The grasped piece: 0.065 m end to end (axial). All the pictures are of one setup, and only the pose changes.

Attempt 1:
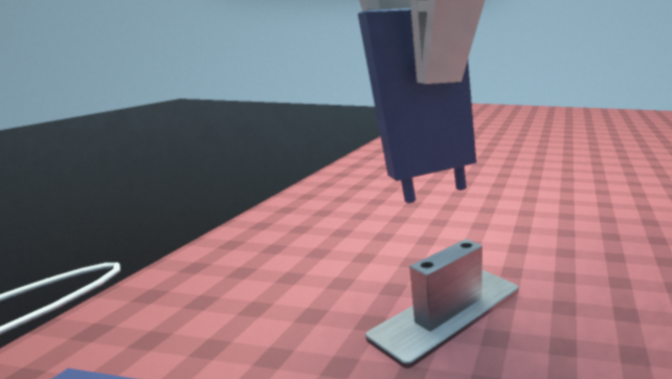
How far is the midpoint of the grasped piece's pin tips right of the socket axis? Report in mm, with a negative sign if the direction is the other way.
-3

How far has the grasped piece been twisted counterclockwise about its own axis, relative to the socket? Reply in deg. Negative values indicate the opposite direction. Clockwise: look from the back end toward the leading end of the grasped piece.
-20

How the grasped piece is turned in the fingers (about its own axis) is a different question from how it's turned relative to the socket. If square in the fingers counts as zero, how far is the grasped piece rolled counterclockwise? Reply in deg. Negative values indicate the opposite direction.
-19

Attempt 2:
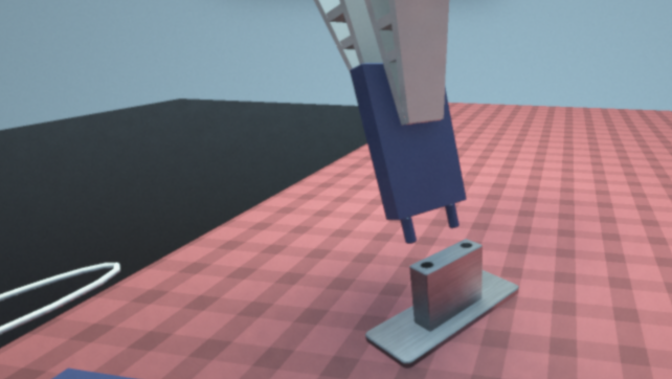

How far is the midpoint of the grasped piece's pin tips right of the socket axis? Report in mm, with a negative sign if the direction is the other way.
-5

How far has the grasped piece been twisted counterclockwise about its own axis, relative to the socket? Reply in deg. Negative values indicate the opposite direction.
-4

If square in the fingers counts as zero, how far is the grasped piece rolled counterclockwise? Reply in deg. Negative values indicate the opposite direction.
-4

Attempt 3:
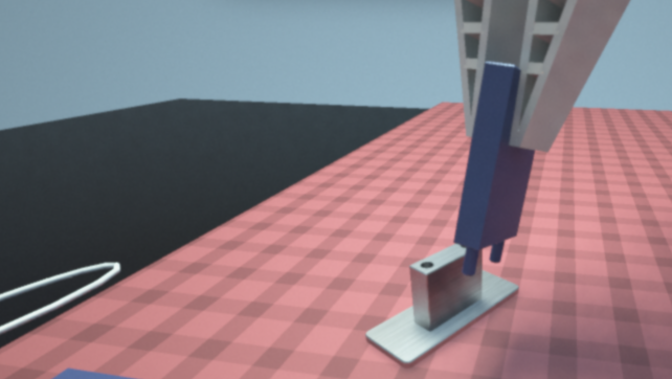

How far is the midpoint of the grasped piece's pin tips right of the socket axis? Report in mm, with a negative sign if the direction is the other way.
13

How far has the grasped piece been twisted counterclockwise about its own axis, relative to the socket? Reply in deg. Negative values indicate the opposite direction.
14

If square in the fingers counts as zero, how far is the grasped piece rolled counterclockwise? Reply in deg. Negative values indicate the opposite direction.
15

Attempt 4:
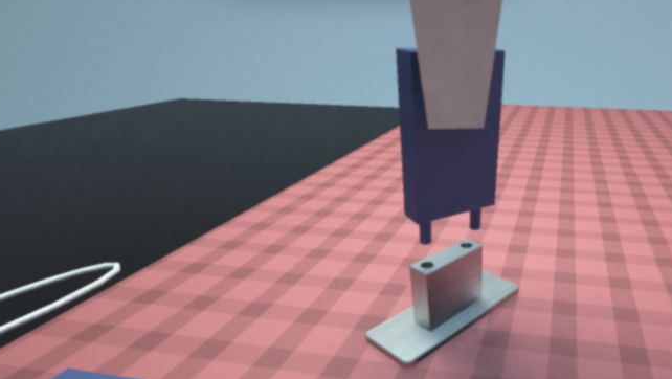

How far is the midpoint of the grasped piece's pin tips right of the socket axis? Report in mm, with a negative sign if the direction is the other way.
2

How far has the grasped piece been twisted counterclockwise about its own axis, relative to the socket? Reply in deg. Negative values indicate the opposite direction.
-13

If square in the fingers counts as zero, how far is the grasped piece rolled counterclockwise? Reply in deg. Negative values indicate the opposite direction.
29

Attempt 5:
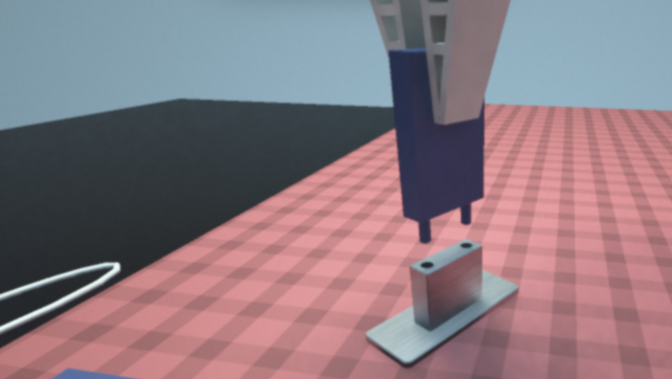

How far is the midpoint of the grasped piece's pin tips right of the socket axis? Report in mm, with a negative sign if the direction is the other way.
0

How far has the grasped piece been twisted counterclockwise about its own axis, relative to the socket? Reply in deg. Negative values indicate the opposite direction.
0

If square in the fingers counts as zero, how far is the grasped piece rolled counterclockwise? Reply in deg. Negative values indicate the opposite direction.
0

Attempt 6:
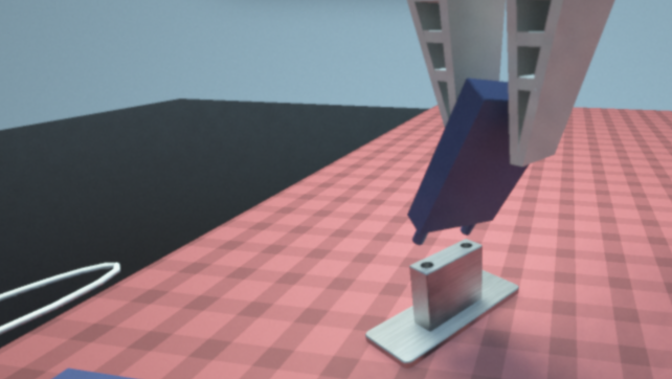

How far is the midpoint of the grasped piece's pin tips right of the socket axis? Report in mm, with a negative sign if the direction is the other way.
-2

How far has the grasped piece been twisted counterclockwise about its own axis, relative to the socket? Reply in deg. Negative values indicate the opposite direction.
-11

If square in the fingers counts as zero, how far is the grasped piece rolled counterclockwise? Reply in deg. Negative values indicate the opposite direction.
-10

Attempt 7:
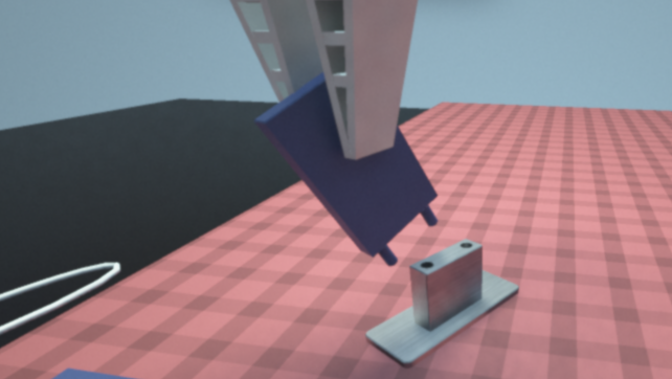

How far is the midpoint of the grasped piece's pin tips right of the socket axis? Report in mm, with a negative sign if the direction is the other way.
-13

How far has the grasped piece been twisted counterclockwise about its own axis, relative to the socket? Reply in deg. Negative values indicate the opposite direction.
-5

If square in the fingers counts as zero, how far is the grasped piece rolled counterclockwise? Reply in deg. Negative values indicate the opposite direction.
-14

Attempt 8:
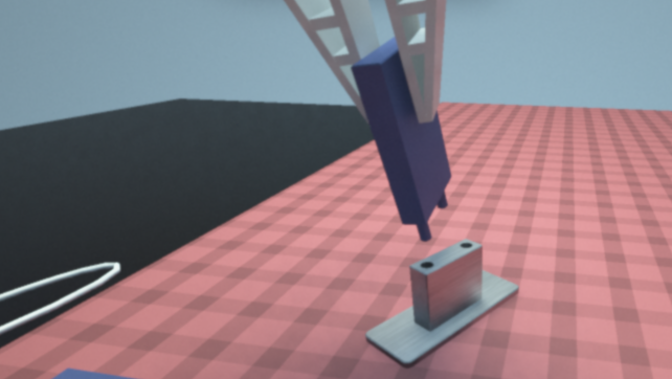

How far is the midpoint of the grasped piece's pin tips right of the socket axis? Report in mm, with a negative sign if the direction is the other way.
-4

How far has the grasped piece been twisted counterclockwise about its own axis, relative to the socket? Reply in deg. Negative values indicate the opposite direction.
28

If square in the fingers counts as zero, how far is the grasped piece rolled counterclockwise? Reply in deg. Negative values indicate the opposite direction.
-9
